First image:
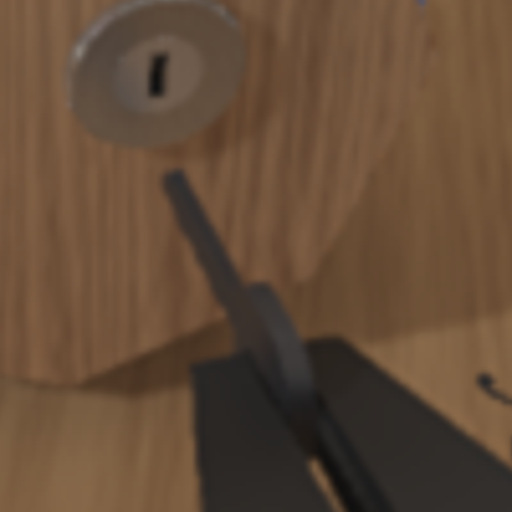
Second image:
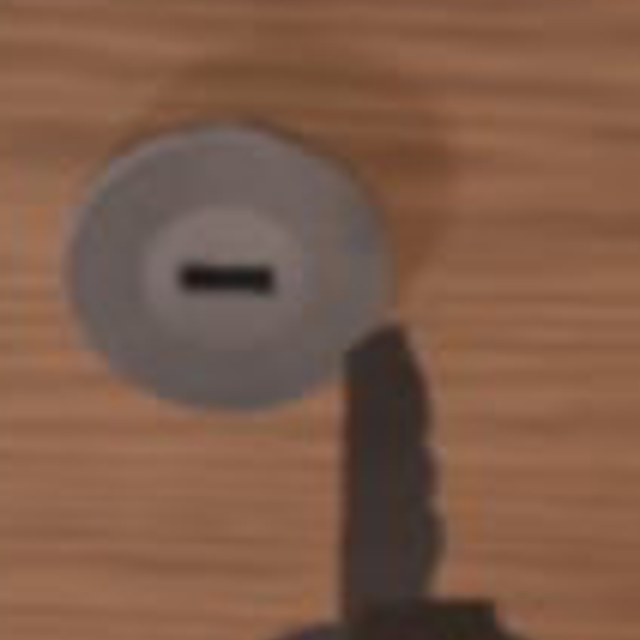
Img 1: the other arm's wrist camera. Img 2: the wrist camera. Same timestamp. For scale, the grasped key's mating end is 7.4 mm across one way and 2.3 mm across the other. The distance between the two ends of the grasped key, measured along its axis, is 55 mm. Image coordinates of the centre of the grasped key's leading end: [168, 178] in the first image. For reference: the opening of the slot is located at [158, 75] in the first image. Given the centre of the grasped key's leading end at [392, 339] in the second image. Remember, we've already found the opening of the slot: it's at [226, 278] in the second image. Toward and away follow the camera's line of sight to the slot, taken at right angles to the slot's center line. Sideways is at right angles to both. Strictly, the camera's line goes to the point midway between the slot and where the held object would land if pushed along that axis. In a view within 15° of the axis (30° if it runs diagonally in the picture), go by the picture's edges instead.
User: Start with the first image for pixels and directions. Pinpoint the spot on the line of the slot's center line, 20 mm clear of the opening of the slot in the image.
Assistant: [201, 153]
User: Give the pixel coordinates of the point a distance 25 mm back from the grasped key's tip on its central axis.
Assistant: [225, 284]
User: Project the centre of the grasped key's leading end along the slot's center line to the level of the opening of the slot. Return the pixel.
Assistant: [153, 149]
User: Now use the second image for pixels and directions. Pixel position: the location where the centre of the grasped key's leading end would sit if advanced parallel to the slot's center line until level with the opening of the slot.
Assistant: [392, 286]
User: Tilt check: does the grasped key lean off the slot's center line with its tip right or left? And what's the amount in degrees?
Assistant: 0°
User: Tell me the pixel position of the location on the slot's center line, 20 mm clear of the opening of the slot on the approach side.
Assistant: [208, 433]
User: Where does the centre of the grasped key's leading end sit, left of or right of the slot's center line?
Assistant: right
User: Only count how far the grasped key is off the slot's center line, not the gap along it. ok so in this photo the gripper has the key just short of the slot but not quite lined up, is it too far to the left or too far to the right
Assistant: too far to the right
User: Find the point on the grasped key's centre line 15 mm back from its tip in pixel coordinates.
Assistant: [393, 462]
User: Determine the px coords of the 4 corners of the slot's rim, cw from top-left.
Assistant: [179, 262], [274, 266], [273, 294], [178, 290]
